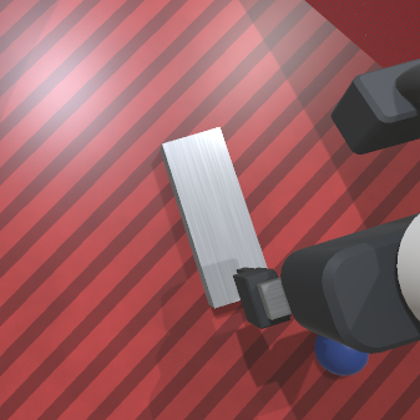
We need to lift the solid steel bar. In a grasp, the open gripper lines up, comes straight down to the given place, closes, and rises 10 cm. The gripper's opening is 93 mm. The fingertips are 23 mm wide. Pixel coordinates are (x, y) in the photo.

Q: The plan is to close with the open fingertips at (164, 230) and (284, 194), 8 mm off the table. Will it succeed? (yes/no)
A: yes
